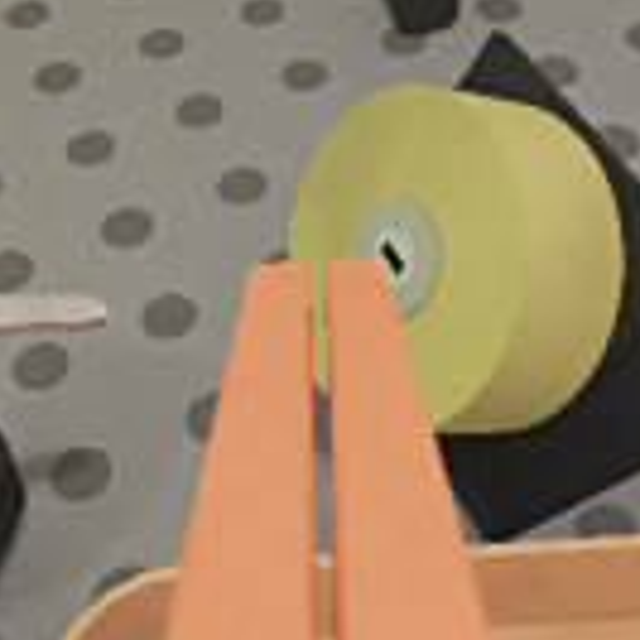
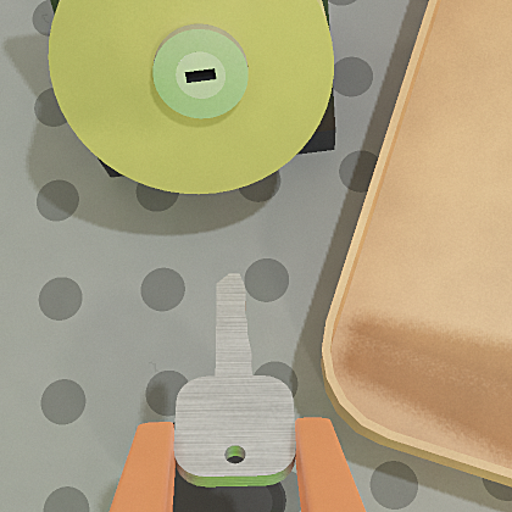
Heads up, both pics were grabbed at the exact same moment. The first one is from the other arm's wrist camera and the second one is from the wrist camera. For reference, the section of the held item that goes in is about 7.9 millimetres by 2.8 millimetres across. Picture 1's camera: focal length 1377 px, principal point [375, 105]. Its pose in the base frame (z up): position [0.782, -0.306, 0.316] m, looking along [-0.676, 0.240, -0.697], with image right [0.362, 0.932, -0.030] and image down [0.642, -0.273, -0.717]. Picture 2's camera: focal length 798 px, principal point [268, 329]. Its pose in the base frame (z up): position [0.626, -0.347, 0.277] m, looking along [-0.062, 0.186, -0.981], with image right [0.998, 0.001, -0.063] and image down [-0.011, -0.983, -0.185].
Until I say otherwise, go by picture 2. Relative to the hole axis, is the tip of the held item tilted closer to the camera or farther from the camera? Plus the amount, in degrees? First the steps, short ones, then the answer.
Tip at [234, 277]
50 mm back along its center line: [235, 468]
If it were straight, that would be at [239, 453]
The difference has a component of 16.0 px farther from the camera
At about 3.26 px/mm, that's 16.0 / 3.26 = 4.9 mm
Its rear end leans asin(4.9 / 50) = 6° that way, so its tip points closer to the camera
Final answer: Closer, 6 degrees
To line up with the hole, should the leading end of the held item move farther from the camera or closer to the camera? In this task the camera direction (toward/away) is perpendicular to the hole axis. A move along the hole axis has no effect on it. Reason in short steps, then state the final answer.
Picture 2: tip at [234, 277], hole at [200, 75]
Picture 1: tip at [103, 315], hole at [392, 258]
Let g be the gap along the axis, d the offset away from picture 2's camera, and s the offset to the right in picture 2
s ≈ 8.2 mm
In picture 2 it looks 43.8 mm out along the axis: 0.44 g + 0.9 d - 0.04 s = 43.8
In picture 1 it looks 55.4 mm out along the axis: 0.74 g + 0.5 d - 0.45 s = 55.4
Solving: g = 69.8 mm, d = 14.9 mm
Final answer: Closer
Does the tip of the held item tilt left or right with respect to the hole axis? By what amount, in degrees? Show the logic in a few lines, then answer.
Tip at [234, 277]
50 mm back along its center line: [235, 468]
If it were straight, that would be at [239, 453]
The difference has a component of 3.6 px left
At about 5.37 px/mm, that's 3.6 / 5.37 = 0.7 mm
Its rear end leans asin(0.7 / 50) = 1° that way, so its tip points right
Final answer: Right, 1 degree
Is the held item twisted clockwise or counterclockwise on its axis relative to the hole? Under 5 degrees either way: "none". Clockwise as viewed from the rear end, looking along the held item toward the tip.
Clockwise
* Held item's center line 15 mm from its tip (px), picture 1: [30, 316]
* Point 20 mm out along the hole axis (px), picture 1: [325, 252]
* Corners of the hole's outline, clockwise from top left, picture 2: [184, 72], [214, 68], [216, 79], [186, 83]
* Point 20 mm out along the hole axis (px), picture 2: [199, 111]
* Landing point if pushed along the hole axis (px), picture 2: [229, 122]
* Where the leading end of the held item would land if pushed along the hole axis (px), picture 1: [371, 326]
